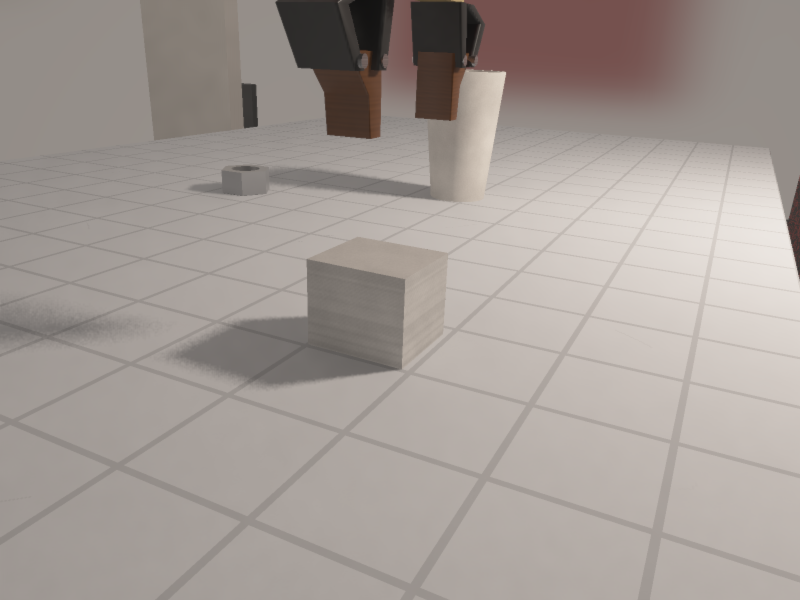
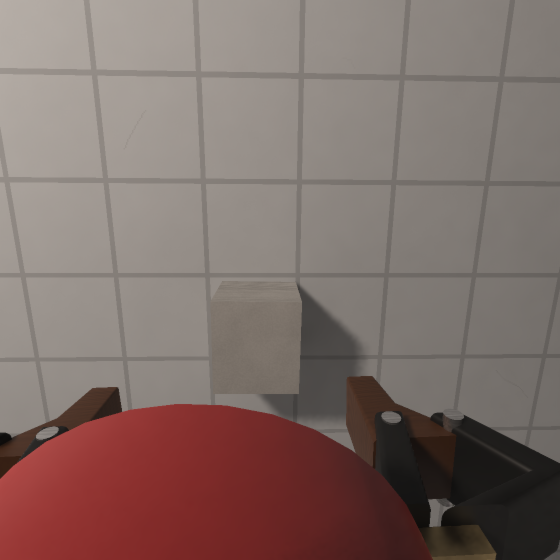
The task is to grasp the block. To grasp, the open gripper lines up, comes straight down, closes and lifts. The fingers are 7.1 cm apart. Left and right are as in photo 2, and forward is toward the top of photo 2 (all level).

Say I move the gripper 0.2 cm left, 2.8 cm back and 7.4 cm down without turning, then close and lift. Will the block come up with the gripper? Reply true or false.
true
